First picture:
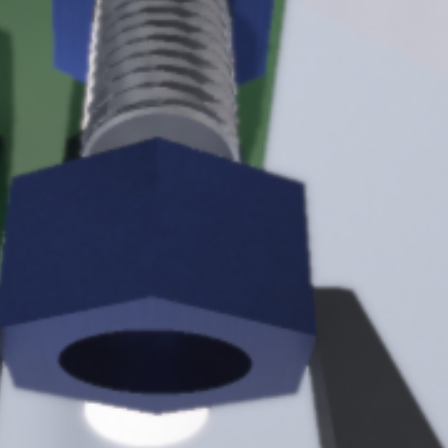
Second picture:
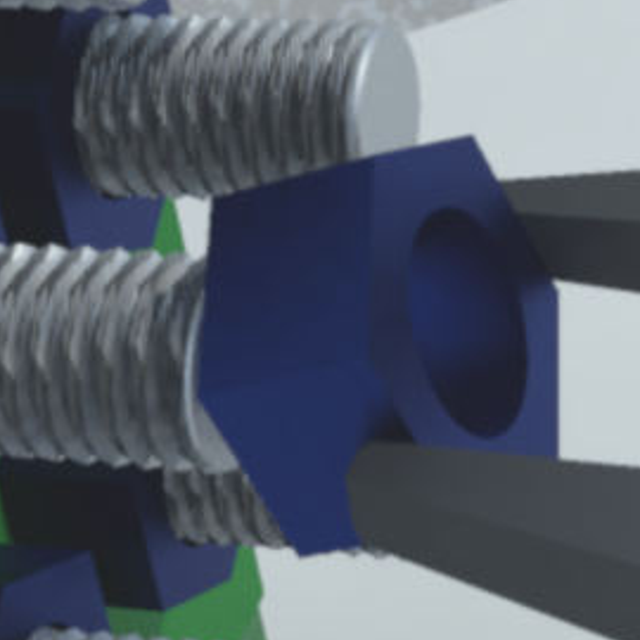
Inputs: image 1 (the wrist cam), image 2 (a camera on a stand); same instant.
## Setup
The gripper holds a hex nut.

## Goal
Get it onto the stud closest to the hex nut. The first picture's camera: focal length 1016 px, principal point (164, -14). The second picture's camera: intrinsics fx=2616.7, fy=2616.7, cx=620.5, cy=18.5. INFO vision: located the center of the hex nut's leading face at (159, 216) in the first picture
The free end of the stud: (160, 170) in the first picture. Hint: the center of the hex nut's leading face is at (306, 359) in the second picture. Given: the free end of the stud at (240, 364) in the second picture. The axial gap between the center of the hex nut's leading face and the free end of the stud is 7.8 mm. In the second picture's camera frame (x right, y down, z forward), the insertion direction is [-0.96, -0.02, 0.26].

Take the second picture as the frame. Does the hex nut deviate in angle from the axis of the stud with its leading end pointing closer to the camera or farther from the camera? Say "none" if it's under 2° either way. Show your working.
If it were straight, the hex nut would be seen about 68° from end-on
It's seen about 58° from end-on
Its rear end leans 68 - 58 = 10° closer to the camera, so its leading end points farther from the camera
Answer: farther

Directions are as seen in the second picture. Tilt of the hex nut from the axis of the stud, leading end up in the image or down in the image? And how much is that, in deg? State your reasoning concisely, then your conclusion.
Leading end at (306, 359)
20 mm back along its center line: (466, 322)
If it were straight, that would be at (483, 371)
The difference has a component of 46.9 px up in the image
At about 9.6 px/mm, that's 46.9 / 9.6 = 4.9 mm
Its rear end leans asin(4.9 / 20) = 14° that way, so its leading end points down in the image
Answer: 14° down

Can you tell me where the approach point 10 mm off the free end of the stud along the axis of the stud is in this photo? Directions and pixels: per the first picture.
(160, 221)

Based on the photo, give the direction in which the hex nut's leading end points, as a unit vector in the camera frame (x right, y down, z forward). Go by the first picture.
[0.02, -0.78, 0.62]

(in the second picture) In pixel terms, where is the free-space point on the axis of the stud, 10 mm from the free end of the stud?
(326, 370)

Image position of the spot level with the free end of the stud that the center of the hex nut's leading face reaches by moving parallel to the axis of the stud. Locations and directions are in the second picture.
(239, 355)

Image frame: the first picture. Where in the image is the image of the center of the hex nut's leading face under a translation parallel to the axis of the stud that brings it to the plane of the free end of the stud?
(159, 176)
